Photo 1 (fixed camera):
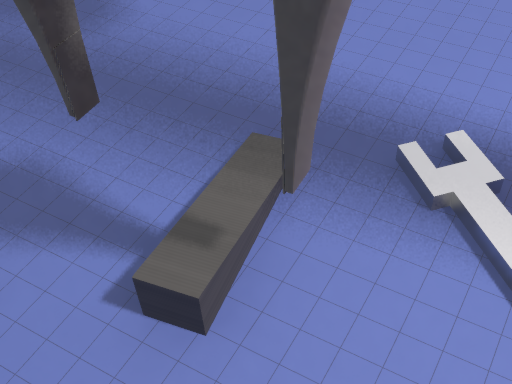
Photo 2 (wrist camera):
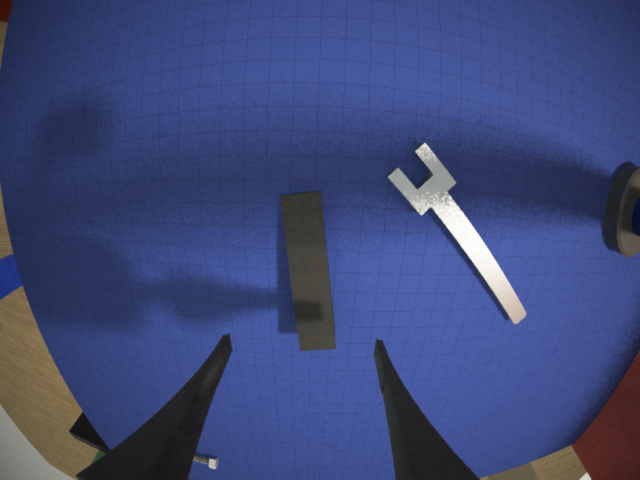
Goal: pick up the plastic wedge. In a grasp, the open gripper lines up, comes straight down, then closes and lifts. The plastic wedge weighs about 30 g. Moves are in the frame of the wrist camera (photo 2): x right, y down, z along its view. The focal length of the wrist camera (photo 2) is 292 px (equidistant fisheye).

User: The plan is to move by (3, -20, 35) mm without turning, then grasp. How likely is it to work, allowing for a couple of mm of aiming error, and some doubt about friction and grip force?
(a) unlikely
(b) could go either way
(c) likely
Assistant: b
